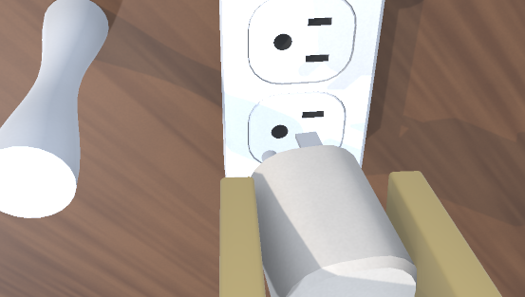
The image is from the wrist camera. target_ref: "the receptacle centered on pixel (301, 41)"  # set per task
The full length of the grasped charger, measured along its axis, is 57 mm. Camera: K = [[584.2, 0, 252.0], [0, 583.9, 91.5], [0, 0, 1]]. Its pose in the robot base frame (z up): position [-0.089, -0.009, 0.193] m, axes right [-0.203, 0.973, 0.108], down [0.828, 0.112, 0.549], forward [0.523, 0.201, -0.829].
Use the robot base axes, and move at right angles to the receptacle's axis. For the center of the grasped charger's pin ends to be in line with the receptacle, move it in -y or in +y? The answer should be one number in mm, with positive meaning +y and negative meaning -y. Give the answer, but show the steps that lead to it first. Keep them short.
Move right ≈ 13.8 mm, along [-0.47, 0.88, 0.00]
Move away from the camera ≈ -23.9 mm, along [0.88, 0.47, 0.00]
y: 13.8 × 0.88 + -23.9 × 0.47 = 0.9 mm
Final answer: 0.9
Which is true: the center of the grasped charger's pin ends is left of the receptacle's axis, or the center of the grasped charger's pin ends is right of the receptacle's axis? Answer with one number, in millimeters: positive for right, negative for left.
-13.8
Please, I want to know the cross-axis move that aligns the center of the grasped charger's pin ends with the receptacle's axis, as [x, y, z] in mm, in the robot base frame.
[-27.6, 1.0, 0.0]
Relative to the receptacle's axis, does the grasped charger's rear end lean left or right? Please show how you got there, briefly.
Tip at [287, 152]
50 mm back along its center line: [342, 286]
If it were straight, that would be at [322, 290]
The difference has a component of 20.3 px right
At about 4.34 px/mm, that's 20.3 / 4.34 = 4.7 mm
Its rear end leans asin(4.7 / 50) = 5° that way, so its tip points left
Final answer: right
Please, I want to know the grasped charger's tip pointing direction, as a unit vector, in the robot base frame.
[0.03, -0.09, -1.00]
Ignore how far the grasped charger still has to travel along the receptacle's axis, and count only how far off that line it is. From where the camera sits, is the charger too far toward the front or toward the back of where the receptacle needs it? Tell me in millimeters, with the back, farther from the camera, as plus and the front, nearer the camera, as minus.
+23.9 mm
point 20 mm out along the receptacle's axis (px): [314, 75]
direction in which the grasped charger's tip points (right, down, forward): [-0.20, -0.53, 0.82]
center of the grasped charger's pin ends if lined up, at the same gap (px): [314, 76]
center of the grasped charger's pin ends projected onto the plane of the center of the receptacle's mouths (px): [278, 113]
